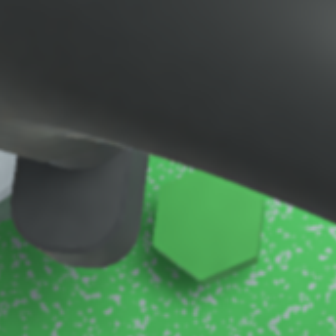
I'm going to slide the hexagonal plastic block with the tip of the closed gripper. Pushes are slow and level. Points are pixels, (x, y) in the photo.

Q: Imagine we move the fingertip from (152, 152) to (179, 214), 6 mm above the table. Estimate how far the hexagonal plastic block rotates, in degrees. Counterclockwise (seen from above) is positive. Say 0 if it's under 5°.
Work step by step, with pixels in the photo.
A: In the photo, it goes mostly down.
The center of mass is at (210, 224).
The push's line passes left of the center of mass.
Pushing down, left of the center of mass, turns it counterclockwise.
Answer: 29
